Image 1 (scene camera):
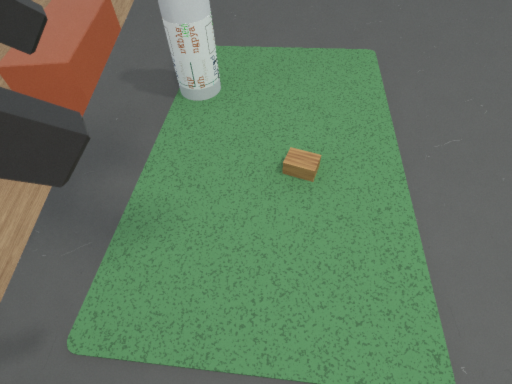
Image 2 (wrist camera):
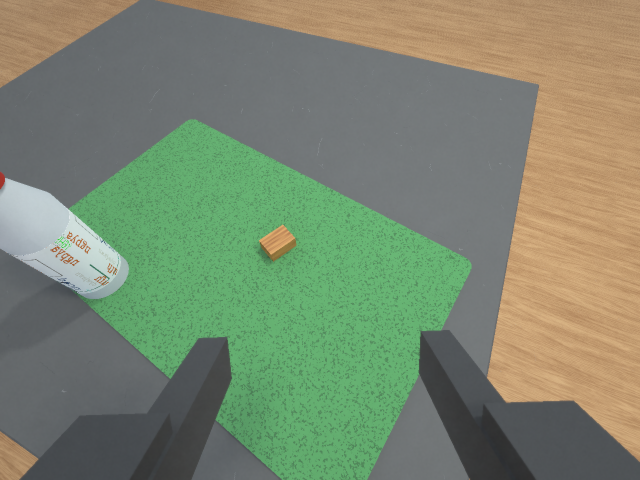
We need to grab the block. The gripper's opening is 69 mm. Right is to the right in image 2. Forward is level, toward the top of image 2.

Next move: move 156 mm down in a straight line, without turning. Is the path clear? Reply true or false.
true
